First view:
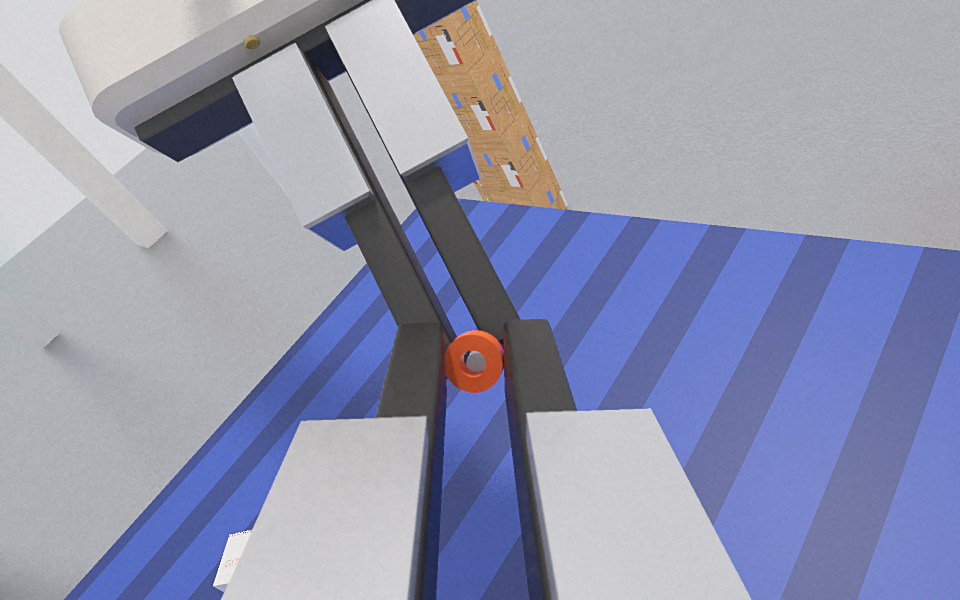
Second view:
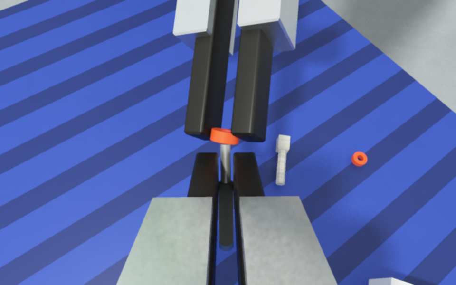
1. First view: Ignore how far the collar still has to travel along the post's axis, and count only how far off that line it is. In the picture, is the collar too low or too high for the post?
It's too high in the picture.

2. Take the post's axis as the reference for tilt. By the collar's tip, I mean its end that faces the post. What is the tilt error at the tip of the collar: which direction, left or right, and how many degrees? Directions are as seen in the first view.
Right, 7°

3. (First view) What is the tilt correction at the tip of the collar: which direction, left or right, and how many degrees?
Left, 7°

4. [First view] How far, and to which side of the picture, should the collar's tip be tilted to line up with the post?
7° to the left

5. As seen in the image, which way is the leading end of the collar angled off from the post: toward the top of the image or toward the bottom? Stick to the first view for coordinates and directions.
top

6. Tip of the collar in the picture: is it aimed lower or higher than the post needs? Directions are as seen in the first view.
higher
